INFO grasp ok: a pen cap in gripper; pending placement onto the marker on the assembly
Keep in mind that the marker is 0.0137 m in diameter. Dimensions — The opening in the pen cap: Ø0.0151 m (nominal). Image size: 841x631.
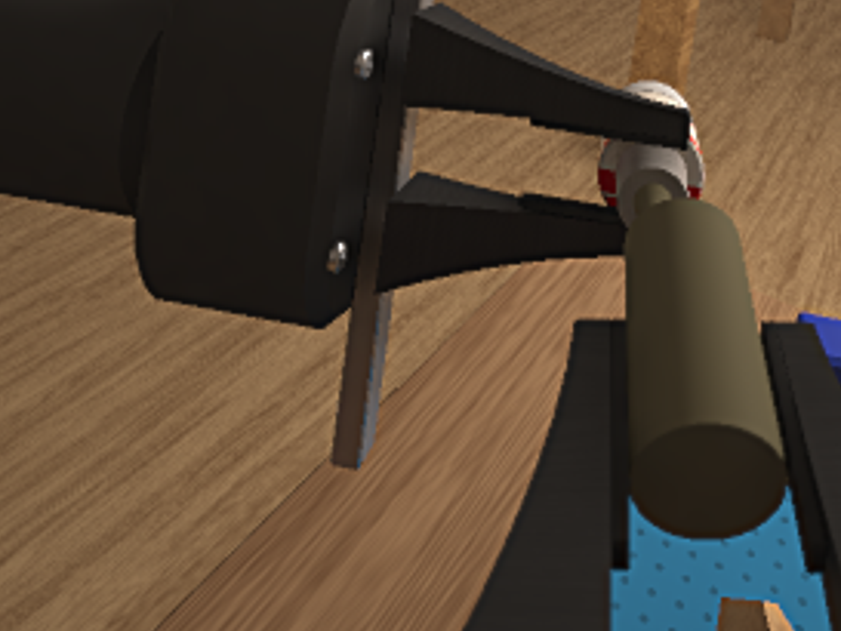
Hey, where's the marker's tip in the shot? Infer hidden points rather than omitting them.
(654, 224)
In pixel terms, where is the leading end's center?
(682, 245)
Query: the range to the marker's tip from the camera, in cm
15.0 cm
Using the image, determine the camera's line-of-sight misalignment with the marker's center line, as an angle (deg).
20
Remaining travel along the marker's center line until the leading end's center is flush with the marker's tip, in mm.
6 mm
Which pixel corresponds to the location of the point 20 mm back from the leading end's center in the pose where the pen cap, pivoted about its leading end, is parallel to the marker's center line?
(690, 305)
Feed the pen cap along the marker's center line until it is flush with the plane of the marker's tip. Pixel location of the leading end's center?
(680, 231)
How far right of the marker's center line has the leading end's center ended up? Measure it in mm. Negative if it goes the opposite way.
+4
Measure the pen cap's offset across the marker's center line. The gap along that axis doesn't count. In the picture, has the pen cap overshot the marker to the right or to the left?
It has overshot to the right.
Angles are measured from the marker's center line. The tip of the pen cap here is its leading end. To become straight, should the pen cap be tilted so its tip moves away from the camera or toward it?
It should be tilted so its tip moves away from the camera.
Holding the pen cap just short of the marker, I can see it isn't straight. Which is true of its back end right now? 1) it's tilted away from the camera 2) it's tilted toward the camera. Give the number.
1
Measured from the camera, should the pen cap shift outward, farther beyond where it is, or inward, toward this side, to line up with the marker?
Inward
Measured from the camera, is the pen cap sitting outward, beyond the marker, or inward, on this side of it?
Outward
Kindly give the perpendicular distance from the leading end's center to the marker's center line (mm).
4
